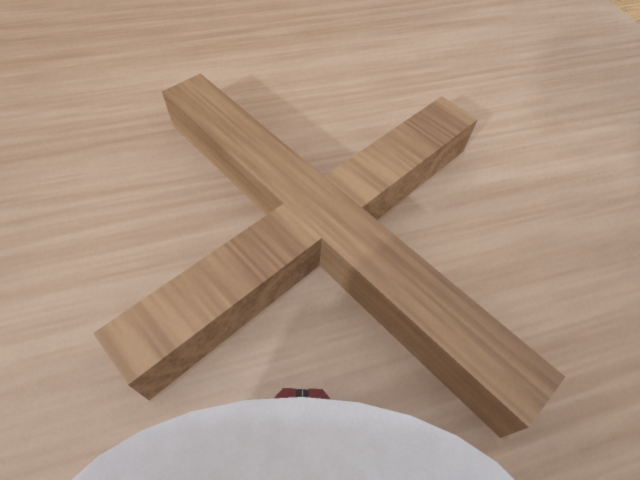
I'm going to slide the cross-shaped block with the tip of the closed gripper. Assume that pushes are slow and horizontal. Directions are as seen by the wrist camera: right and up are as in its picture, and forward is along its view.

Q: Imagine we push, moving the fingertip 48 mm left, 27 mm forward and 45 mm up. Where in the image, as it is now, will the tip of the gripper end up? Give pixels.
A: (160, 229)

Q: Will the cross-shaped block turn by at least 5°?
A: Yes
